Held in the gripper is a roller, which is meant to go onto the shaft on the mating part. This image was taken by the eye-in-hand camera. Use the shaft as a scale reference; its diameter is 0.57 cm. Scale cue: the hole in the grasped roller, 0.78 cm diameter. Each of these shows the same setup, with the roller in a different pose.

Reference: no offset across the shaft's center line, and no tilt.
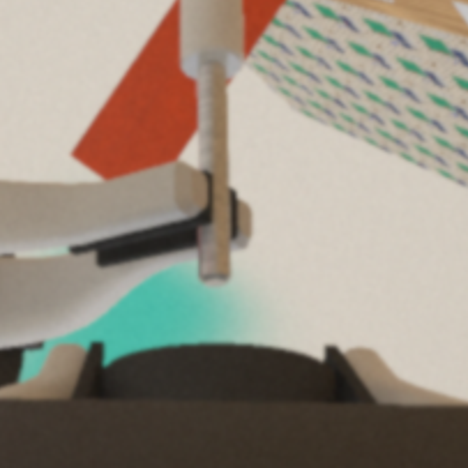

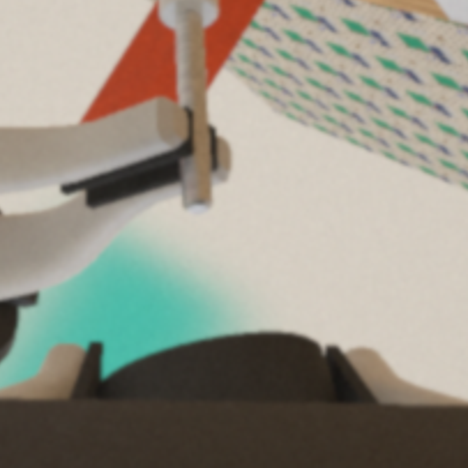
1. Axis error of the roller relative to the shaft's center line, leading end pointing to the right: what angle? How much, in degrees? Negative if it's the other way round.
-9
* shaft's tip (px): x=197, y=209

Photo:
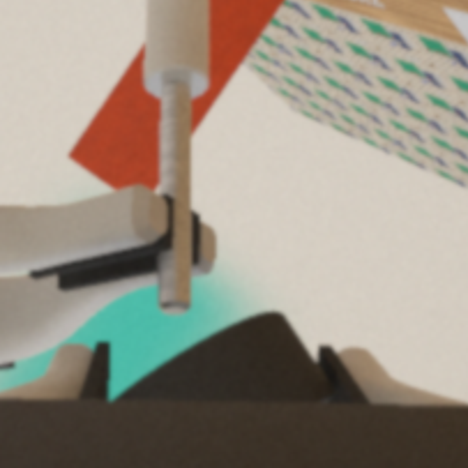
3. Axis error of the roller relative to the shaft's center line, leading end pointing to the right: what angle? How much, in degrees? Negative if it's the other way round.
-32
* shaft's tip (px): x=174, y=311
